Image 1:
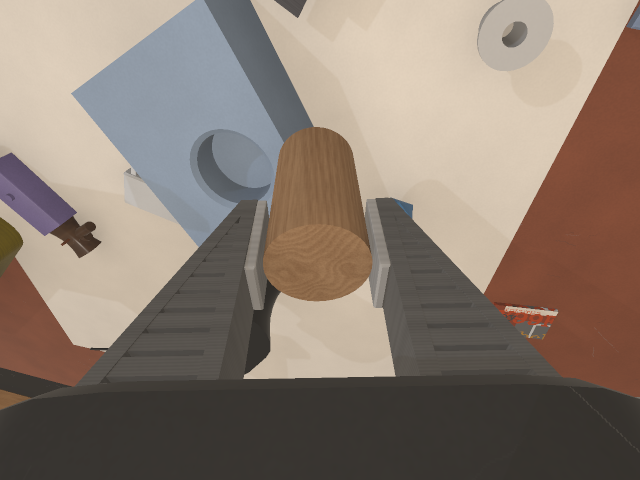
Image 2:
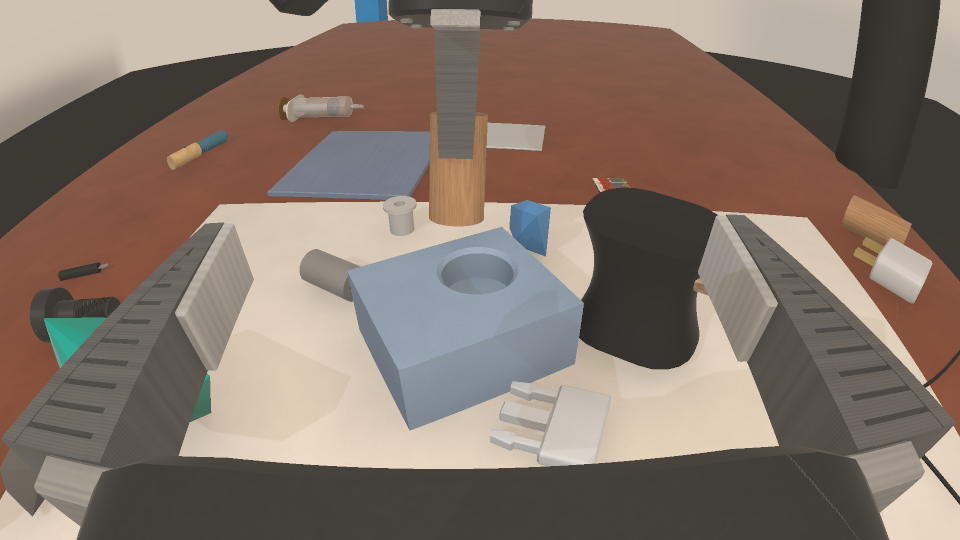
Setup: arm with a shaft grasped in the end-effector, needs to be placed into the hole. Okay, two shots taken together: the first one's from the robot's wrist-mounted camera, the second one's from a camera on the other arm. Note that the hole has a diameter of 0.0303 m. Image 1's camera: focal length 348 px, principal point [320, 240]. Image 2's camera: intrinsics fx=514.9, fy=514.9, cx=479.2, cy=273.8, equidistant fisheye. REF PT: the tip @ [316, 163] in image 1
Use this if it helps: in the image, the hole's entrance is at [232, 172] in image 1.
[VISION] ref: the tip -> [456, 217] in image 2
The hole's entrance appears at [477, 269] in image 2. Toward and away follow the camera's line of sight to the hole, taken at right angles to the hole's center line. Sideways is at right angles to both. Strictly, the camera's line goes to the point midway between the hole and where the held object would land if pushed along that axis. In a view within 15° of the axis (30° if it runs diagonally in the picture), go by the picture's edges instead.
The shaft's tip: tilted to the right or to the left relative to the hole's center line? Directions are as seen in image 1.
Left
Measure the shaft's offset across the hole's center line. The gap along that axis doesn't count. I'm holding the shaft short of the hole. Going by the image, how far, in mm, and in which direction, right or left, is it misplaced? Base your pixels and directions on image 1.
22.6 mm, right
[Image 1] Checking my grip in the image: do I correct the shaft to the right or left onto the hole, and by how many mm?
Left, 22.6 mm
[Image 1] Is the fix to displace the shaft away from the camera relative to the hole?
Yes
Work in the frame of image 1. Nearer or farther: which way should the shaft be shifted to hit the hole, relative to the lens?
Farther
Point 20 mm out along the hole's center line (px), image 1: [208, 200]
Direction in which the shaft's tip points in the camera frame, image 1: [-0.02, -0.66, 0.75]
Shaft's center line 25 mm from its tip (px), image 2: [457, 165]
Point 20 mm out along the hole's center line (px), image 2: [476, 228]
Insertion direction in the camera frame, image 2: [0.02, 0.81, 0.59]
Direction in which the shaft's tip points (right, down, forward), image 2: [-0.04, 0.92, 0.40]
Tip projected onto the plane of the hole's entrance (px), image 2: [456, 227]
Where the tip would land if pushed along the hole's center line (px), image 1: [319, 156]
